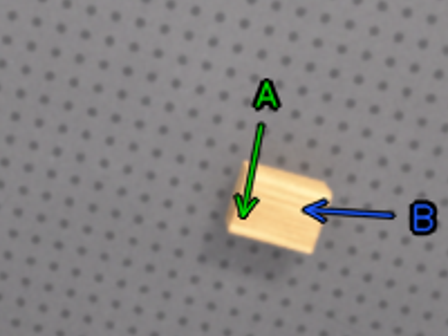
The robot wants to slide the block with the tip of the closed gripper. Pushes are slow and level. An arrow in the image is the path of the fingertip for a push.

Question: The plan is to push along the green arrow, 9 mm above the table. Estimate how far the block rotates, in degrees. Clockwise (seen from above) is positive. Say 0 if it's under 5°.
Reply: -52
